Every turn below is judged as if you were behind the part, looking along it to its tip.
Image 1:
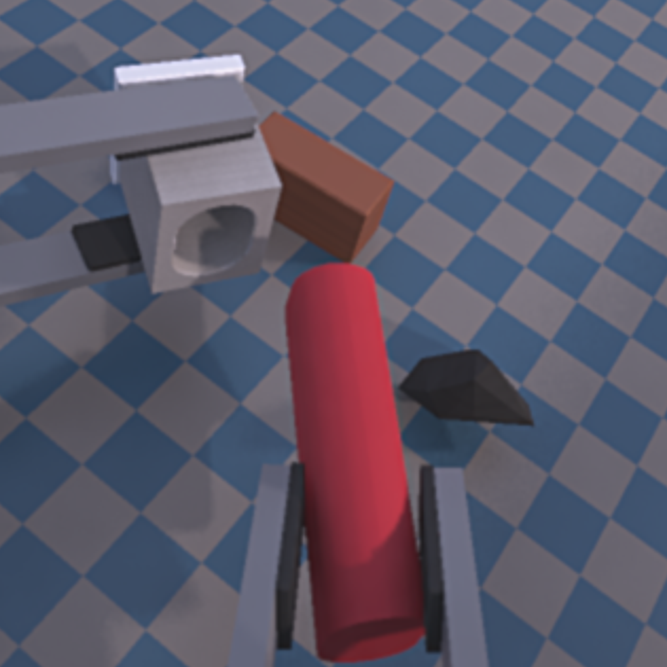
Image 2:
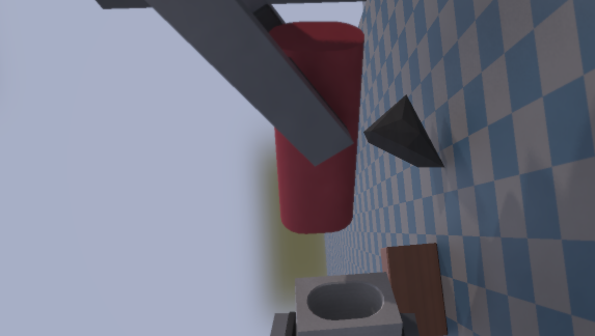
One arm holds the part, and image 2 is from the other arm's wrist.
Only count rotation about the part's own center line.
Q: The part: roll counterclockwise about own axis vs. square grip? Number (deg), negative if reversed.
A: -12.8
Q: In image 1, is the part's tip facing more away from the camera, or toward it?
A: Away
